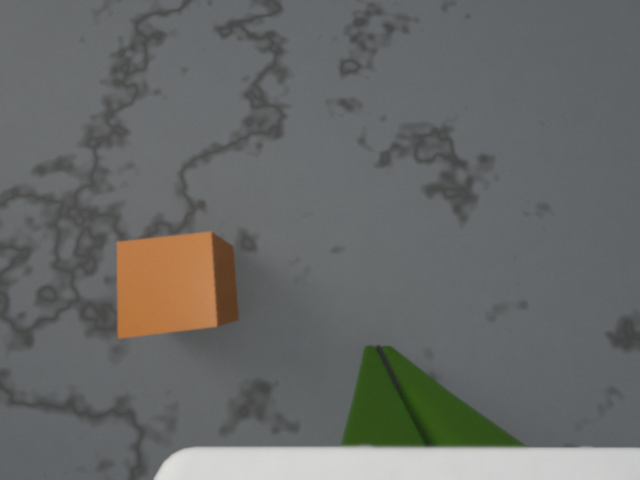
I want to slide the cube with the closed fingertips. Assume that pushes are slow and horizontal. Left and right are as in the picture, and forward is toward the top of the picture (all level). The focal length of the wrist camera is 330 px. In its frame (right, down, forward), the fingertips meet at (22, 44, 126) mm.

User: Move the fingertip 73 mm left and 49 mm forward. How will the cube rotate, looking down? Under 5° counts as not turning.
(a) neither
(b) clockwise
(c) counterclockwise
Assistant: c

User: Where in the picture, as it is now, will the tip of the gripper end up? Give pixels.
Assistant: (194, 229)
